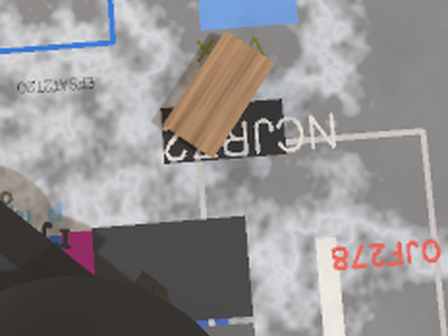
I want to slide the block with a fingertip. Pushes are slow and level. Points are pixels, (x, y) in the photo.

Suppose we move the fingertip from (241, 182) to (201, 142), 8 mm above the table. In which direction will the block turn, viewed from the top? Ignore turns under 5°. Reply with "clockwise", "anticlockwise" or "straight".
clockwise
